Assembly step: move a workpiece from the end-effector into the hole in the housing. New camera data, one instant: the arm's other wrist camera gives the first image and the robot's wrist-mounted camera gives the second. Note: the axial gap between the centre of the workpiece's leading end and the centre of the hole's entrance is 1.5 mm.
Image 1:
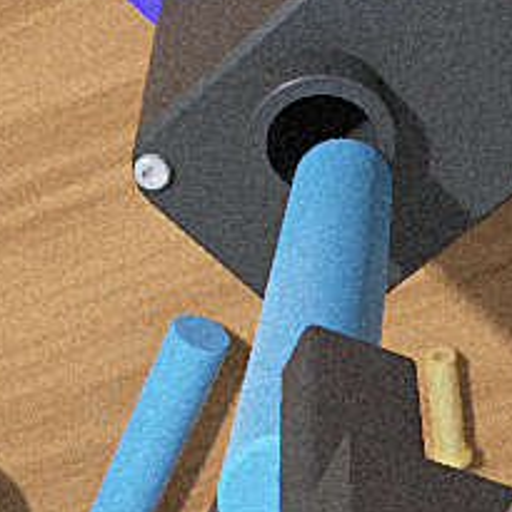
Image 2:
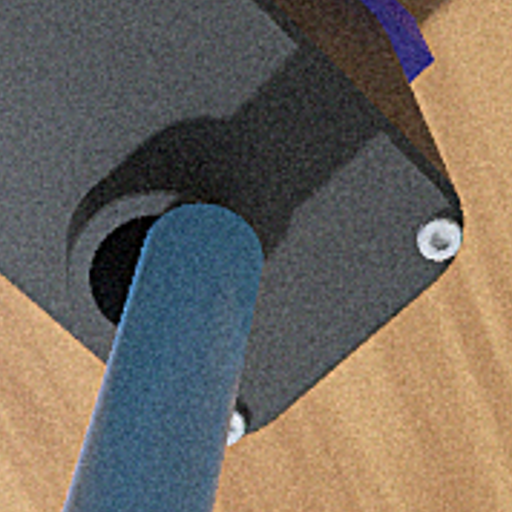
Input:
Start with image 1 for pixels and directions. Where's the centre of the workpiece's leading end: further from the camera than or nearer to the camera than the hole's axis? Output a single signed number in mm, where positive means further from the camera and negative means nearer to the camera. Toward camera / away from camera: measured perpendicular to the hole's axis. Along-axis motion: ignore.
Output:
6.1
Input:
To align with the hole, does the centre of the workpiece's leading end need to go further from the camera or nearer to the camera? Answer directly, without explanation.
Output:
nearer
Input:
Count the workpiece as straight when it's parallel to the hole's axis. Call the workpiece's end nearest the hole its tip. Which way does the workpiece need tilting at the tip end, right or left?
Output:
Left
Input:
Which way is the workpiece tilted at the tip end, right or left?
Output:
Right
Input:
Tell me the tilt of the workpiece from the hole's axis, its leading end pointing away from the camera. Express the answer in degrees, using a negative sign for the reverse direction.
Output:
11
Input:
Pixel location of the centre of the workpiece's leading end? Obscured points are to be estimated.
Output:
(343, 184)
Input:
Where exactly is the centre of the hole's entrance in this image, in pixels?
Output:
(321, 145)
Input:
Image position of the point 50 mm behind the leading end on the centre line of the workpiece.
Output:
(323, 313)
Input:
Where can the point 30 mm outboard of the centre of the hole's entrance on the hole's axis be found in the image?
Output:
(323, 248)
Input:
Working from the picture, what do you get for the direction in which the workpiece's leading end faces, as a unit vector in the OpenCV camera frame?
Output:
[0.07, -0.41, 0.91]
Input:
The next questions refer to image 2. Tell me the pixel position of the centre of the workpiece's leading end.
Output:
(203, 255)
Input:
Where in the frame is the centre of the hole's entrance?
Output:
(155, 277)
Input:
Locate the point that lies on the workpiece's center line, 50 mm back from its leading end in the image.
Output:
(144, 487)
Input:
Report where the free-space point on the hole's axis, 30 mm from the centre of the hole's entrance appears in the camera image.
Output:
(165, 389)
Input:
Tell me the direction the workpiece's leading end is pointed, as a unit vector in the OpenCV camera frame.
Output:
[0.18, -0.63, 0.76]
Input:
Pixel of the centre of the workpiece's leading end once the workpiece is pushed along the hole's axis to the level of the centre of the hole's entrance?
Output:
(202, 250)
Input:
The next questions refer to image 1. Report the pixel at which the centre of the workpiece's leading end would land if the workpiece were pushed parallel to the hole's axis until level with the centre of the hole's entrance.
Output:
(343, 179)
